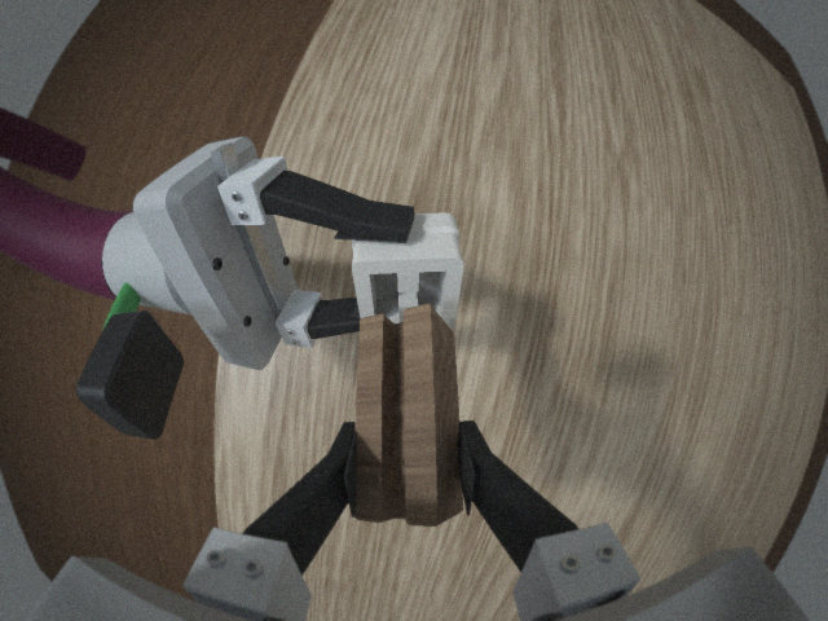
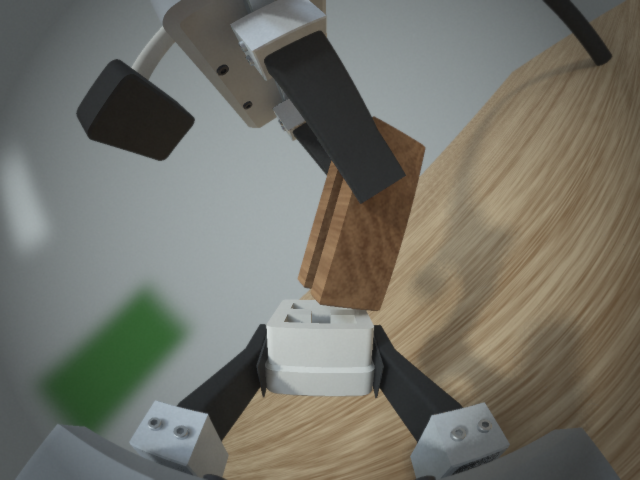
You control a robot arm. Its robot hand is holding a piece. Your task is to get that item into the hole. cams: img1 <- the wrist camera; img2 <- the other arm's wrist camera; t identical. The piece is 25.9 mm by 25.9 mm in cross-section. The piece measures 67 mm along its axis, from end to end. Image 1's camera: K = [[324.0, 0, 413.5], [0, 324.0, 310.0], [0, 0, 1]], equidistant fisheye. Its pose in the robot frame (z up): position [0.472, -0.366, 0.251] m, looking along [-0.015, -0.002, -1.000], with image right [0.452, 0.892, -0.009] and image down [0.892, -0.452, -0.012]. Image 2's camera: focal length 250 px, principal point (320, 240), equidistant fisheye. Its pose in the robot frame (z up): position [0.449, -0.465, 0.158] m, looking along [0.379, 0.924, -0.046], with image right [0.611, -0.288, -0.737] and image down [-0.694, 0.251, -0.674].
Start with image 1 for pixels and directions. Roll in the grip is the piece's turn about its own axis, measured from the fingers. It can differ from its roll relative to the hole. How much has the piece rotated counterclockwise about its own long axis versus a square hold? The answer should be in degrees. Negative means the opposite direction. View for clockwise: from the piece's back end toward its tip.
24

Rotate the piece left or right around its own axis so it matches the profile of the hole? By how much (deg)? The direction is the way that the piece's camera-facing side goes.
24° right

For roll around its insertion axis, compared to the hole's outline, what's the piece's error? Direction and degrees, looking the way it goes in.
Counterclockwise 24°
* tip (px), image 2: (336, 296)
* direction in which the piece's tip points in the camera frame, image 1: [-0.02, -0.89, 0.46]
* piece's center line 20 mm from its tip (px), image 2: (350, 248)
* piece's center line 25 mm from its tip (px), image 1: (410, 392)
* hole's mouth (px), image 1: (408, 299)

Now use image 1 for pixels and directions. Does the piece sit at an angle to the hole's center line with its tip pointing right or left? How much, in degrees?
3° right

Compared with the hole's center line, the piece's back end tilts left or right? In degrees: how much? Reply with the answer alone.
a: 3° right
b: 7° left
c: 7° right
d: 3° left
d
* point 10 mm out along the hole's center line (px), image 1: (410, 320)
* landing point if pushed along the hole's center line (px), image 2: (335, 312)
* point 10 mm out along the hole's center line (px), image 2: (321, 288)

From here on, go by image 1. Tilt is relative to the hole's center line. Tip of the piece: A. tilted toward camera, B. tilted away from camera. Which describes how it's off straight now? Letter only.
A

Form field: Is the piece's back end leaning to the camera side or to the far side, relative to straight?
The back end leans 15° to the far side.
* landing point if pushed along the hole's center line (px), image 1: (408, 310)
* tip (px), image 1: (409, 324)

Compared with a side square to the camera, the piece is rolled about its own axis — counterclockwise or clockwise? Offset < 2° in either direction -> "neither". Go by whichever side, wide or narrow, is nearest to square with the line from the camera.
counterclockwise
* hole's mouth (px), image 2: (321, 312)

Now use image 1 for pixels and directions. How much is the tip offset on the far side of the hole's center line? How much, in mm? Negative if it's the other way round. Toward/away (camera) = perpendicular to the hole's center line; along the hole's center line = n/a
6

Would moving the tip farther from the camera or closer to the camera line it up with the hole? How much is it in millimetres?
6 mm closer

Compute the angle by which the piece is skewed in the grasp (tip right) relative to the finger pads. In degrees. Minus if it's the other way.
0
